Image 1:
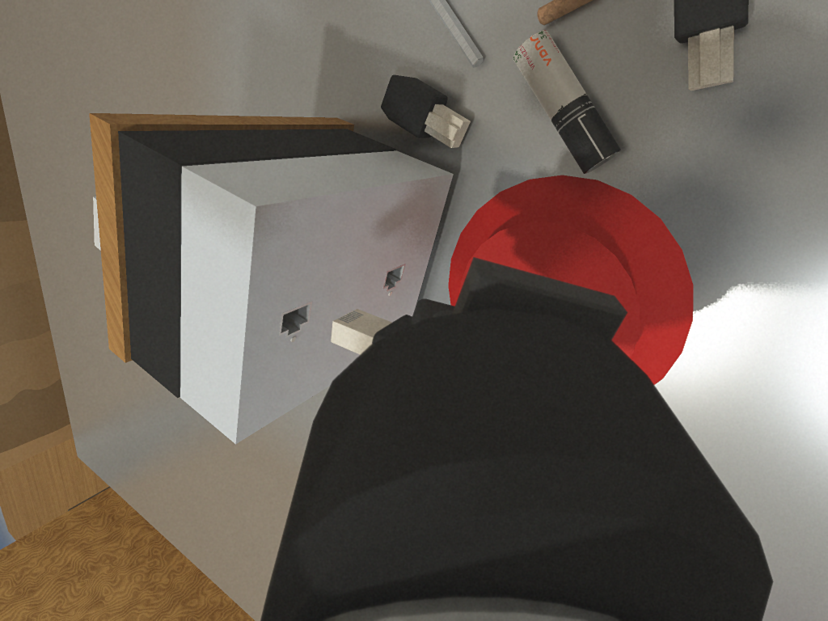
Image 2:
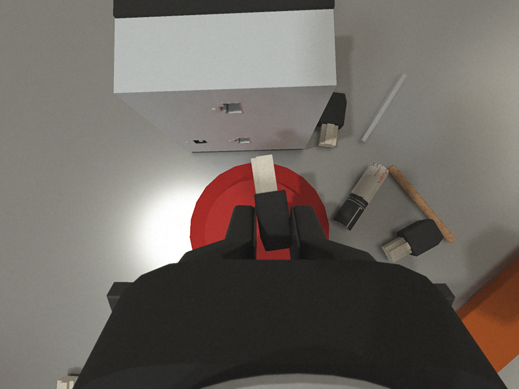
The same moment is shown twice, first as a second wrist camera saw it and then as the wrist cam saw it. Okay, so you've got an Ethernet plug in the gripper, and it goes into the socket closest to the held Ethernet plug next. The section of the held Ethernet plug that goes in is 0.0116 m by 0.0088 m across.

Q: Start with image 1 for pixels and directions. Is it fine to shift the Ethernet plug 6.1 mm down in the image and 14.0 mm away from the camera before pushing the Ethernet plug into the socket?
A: No. Tilt the Ethernet plug's tail end 8.2° down in the image, pivoting on its tip. Roll it 2.0° counterclockwise, as seen from its tail end. Then make that move, and slide it straight in.
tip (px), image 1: (343, 324)
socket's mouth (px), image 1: (295, 318)
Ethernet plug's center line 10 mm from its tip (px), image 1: (372, 336)
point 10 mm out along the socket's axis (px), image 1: (317, 332)
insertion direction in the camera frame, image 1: [-0.81, -0.45, 0.38]
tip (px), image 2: (263, 157)
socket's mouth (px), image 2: (232, 108)
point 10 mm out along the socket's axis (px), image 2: (233, 130)
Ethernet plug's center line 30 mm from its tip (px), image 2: (274, 227)
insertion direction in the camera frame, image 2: [-0.02, -1.00, 0.08]
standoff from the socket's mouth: 24.1 mm
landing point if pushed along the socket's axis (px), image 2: (262, 101)
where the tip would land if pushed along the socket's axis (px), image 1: (284, 288)
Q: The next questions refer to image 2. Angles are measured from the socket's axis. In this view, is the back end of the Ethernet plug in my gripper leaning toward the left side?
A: No
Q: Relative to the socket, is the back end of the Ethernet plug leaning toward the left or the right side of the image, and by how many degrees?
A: Toward the right side, 7.4 degrees
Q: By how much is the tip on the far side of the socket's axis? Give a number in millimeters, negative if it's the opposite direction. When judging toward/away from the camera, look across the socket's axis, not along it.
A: -7.8
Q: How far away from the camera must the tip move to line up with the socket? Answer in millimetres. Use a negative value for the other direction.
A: 7.8
